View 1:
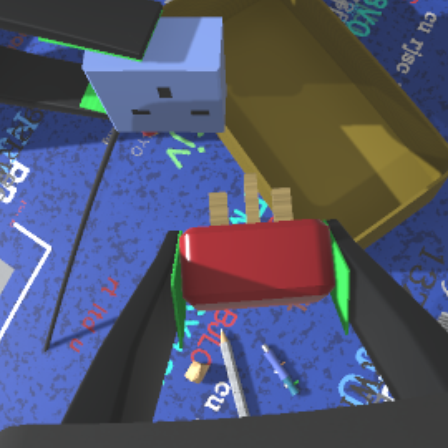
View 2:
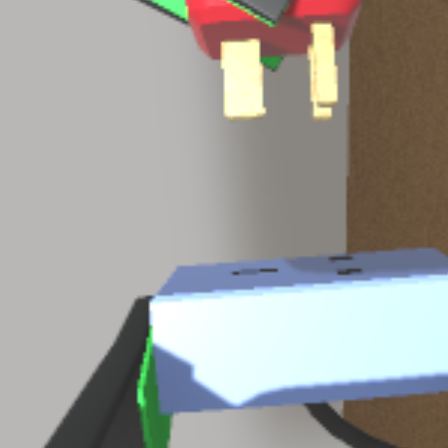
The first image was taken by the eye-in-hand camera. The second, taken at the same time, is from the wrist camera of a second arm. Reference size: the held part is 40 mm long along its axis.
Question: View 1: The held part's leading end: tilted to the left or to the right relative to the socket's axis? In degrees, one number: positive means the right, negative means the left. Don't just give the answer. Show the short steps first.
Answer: Leading end at (249, 183)
30 mm back along its center line: (256, 272)
If it were straight, that would be at (247, 272)
The difference has a component of 8.9 px to the right
At about 3.1 px/mm, that's 8.9 / 3.1 = 2.9 mm
Its tail end leans asin(2.9 / 30) = 6° that way, so its leading end points to the left
Answer: -6
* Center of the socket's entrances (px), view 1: (167, 101)
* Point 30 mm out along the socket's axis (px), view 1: (161, 183)
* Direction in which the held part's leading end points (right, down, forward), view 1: [-0.09, -0.97, 0.23]
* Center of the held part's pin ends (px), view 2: (280, 116)
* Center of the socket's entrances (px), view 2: (294, 268)
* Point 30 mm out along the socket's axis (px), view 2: (283, 107)
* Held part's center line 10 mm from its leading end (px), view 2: (277, 70)
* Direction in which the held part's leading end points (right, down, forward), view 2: [0.08, 1.00, 0.00]
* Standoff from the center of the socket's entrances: 29.4 mm
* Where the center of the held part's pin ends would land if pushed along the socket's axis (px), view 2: (290, 252)
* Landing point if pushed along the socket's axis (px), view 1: (251, 103)

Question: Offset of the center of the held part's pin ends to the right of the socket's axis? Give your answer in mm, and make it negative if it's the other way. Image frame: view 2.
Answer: -0.7
